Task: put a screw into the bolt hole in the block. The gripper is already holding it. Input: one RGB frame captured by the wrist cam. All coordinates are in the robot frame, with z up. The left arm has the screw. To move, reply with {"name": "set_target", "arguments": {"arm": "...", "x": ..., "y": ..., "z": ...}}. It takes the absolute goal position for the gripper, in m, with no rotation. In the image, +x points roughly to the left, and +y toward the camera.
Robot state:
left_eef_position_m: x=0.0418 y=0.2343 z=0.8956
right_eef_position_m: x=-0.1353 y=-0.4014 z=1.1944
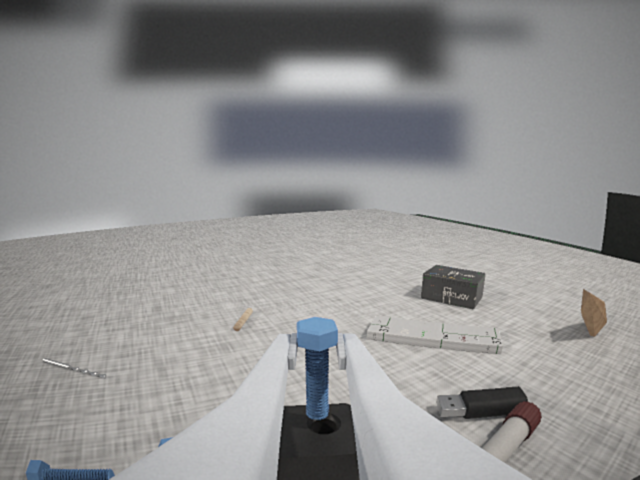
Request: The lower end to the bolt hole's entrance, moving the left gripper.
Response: {"name": "set_target", "arguments": {"arm": "left", "x": 0.0394, "y": 0.2344, "z": 0.8910}}
